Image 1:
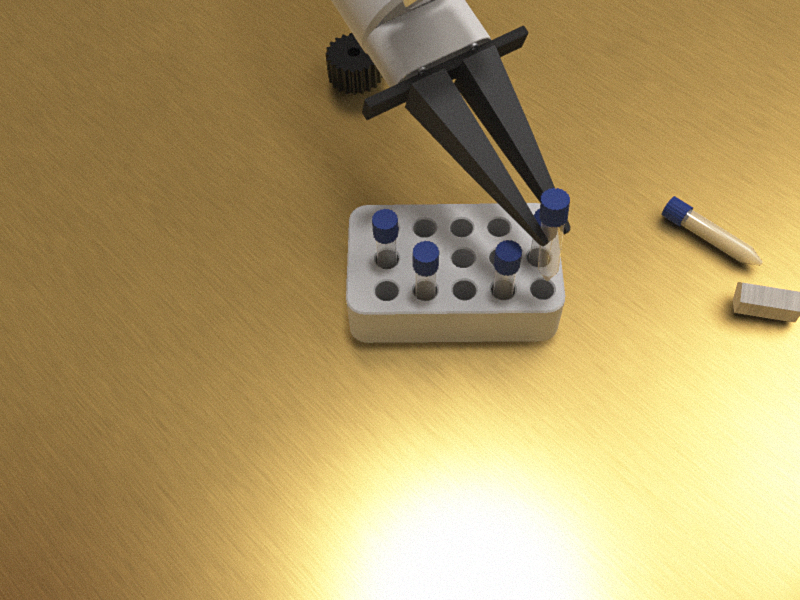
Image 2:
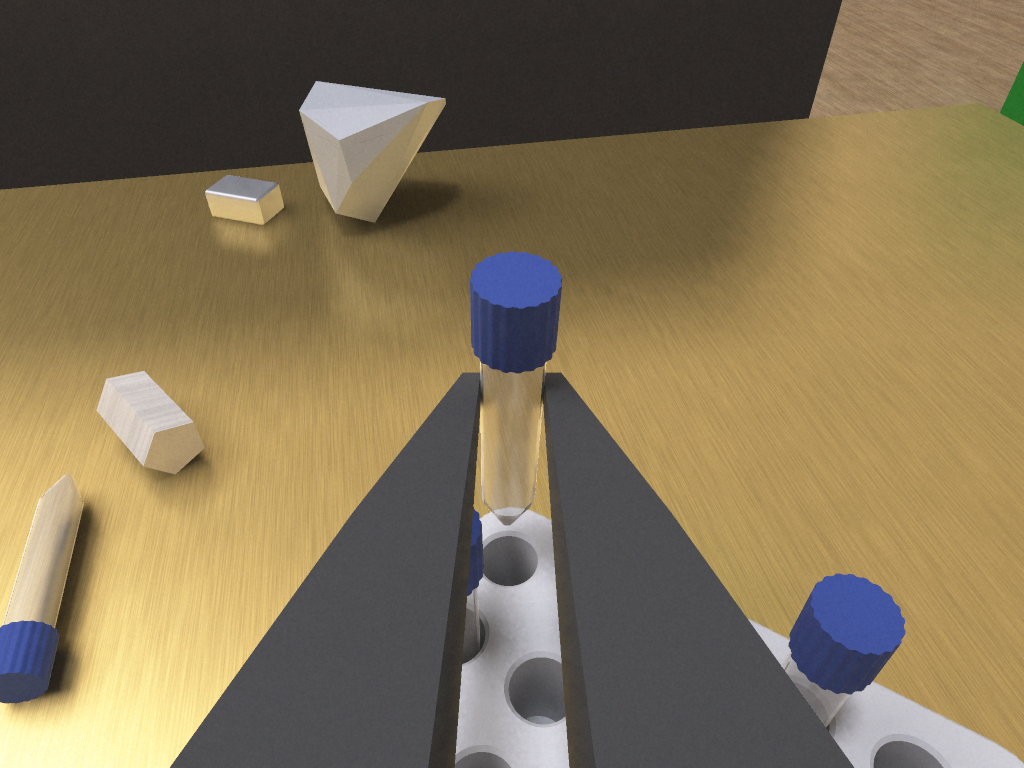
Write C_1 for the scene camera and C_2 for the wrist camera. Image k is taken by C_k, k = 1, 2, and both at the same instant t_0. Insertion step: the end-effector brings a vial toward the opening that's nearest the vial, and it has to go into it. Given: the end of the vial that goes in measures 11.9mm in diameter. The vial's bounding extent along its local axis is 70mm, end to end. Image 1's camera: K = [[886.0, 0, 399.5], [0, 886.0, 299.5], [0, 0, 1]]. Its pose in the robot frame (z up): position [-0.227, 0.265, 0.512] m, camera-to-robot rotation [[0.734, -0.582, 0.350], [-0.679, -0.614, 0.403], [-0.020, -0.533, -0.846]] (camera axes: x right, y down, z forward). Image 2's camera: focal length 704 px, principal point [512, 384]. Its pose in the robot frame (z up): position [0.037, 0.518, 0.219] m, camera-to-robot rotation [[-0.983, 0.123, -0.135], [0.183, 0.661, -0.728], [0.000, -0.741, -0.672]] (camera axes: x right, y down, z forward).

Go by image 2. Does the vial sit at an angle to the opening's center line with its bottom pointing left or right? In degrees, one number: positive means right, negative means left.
-1
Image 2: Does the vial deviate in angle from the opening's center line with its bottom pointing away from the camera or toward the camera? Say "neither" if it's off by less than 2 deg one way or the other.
Away
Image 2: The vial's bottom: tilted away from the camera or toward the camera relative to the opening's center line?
Away
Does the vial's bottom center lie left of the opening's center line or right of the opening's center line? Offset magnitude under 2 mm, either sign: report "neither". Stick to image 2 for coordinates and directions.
neither
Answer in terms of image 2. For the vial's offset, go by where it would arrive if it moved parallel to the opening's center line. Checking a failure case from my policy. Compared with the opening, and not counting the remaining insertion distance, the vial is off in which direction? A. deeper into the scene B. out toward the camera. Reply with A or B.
A
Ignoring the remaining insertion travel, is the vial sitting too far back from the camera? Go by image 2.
Yes.
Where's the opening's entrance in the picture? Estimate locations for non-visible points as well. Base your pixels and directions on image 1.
[542, 288]
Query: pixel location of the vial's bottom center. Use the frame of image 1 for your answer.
[547, 278]
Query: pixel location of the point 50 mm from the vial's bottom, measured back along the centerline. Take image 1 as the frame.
[552, 223]
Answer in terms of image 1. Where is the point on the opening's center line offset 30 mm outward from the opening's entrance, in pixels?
[548, 259]
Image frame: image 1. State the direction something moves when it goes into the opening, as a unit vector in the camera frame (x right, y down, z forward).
[0.02, 0.53, 0.85]
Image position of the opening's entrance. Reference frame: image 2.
[508, 558]
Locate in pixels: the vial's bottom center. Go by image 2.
[507, 520]
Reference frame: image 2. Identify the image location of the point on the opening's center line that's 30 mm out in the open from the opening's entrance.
[508, 476]
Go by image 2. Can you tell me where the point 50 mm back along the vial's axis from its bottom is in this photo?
[513, 366]
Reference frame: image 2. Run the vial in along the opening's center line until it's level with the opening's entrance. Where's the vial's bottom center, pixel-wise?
[507, 551]
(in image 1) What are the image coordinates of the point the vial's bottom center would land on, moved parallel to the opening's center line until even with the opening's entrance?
[544, 290]
